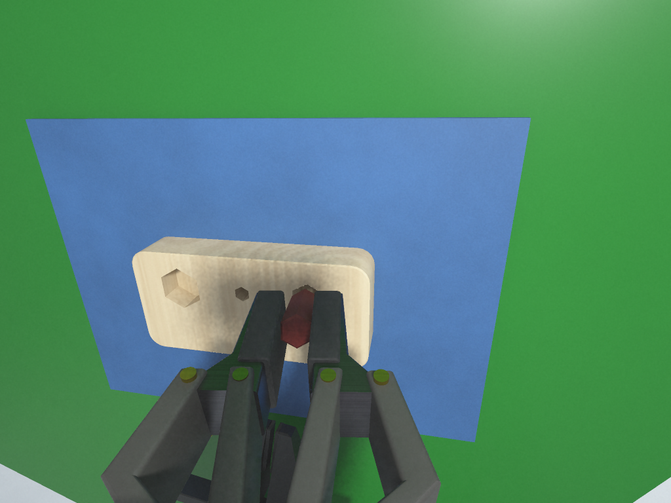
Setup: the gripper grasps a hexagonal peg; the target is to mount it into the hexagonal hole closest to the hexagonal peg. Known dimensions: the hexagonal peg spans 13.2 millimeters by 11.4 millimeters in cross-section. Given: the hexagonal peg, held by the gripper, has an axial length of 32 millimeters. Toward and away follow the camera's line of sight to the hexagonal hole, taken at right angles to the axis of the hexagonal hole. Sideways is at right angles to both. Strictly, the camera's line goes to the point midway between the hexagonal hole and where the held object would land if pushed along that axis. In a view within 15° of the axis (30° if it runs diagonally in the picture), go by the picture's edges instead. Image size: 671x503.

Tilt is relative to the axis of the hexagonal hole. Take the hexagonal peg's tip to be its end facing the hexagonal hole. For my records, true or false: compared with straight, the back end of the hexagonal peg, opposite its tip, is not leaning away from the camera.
True
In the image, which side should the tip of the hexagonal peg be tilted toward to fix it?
Right
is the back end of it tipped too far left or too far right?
right
